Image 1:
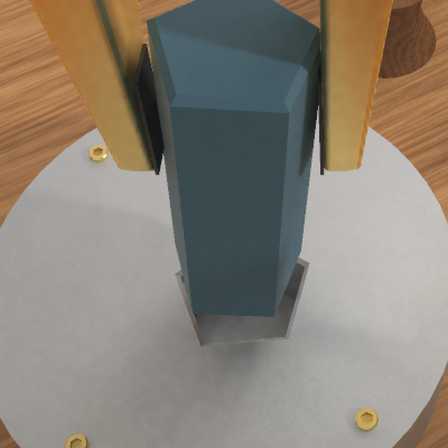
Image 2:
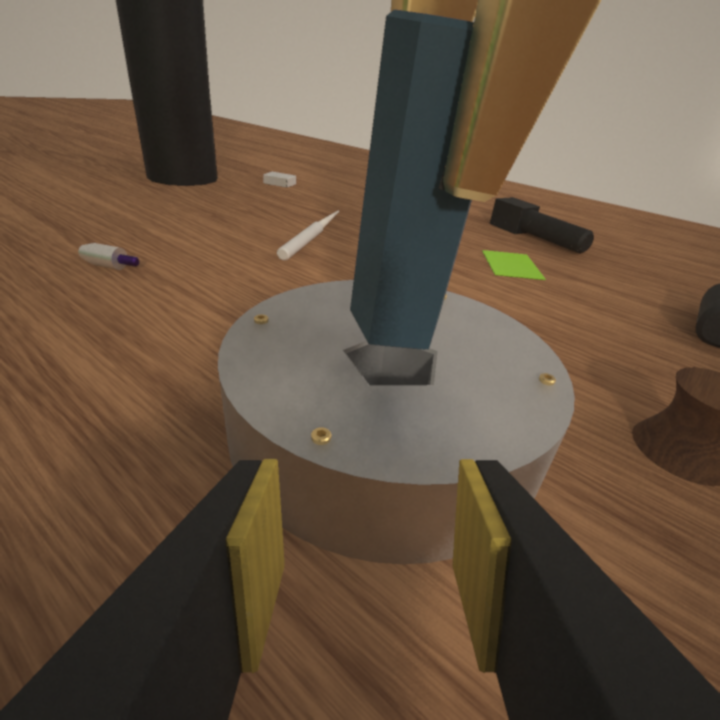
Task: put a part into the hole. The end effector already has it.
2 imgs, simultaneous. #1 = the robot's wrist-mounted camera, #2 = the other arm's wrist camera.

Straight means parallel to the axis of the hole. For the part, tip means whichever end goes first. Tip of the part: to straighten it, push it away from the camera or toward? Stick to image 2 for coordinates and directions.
Toward
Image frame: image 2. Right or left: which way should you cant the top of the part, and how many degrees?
Left, 3 degrees
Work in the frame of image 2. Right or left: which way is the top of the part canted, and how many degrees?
Right, 3 degrees
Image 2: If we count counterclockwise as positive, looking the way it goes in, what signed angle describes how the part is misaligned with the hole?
-5°
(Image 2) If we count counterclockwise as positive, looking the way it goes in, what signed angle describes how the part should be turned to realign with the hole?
5°
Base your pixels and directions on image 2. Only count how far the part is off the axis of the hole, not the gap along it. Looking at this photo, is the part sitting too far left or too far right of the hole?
It's sitting too far left.
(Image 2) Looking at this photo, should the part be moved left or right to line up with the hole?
It should be moved right.
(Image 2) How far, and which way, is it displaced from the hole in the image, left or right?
1.0 mm left
